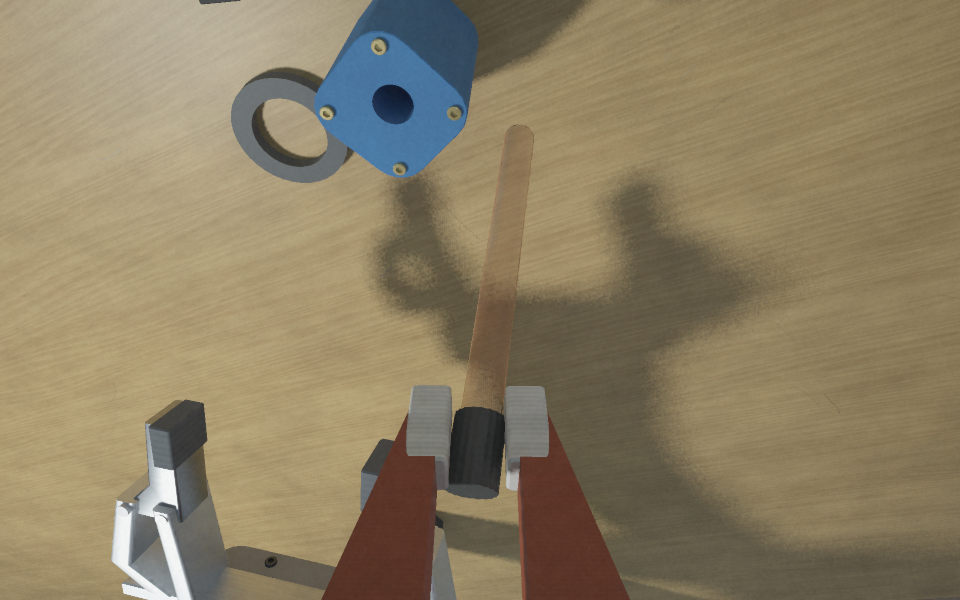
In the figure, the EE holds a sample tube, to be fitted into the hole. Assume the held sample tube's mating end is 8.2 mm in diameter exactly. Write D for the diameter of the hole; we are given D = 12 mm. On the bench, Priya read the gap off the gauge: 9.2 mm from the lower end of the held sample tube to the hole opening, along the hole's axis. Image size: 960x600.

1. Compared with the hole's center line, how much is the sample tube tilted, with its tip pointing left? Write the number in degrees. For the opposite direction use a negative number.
-2

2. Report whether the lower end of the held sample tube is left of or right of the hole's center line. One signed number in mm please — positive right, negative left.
36.5

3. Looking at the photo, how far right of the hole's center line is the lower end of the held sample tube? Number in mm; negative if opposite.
36.5

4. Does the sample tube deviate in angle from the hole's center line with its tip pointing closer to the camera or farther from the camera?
closer

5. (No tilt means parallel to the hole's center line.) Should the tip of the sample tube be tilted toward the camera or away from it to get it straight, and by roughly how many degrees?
Away from the camera, 11°

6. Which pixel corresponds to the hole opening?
(393, 104)

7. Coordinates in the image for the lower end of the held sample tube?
(519, 135)

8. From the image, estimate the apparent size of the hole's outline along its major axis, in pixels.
44

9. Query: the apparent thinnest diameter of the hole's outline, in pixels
37

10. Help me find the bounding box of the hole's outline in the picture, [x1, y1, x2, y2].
[372, 84, 413, 124]

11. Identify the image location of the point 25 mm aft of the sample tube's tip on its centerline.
(510, 200)

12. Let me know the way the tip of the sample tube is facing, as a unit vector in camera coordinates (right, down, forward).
[0.13, -0.83, 0.55]

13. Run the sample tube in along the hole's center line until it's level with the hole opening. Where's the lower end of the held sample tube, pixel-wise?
(520, 119)
